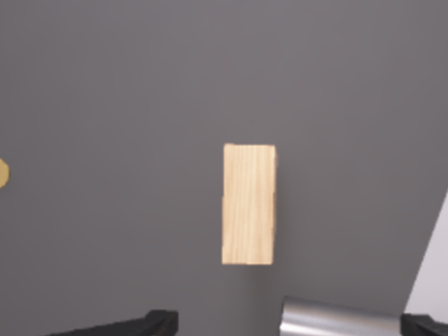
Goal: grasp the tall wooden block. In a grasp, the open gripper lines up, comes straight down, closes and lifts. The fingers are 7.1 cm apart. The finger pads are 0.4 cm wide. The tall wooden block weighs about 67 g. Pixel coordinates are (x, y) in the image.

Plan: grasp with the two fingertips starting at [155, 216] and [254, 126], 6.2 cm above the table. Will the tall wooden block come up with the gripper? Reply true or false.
false
